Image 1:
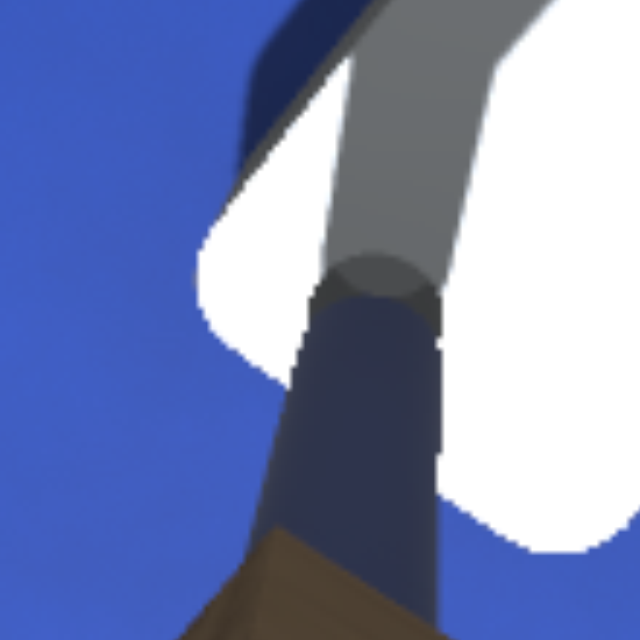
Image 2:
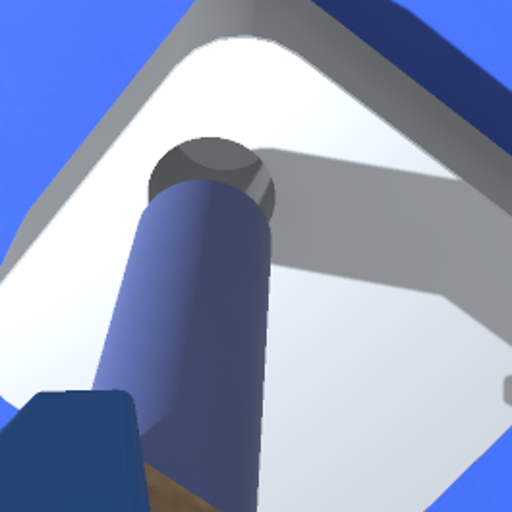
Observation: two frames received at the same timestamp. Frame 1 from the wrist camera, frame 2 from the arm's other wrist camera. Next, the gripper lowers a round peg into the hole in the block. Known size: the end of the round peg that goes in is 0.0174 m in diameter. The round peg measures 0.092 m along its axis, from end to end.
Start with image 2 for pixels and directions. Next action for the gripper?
It's lined up and straight, so push it straight in.
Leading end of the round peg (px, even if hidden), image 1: [369, 358]
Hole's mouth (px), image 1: [375, 318]
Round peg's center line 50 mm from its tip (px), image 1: [338, 590]
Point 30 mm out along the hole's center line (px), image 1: [360, 423]
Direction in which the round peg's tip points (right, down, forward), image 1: [-0.05, -0.32, 0.95]
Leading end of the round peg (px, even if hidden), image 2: [204, 237]
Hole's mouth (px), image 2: [211, 196]
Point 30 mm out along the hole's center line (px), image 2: [193, 303]
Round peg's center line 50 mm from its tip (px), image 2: [165, 476]
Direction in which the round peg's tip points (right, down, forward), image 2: [0.01, -0.36, 0.93]
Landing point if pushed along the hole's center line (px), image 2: [211, 196]
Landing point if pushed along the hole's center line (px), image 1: [375, 318]
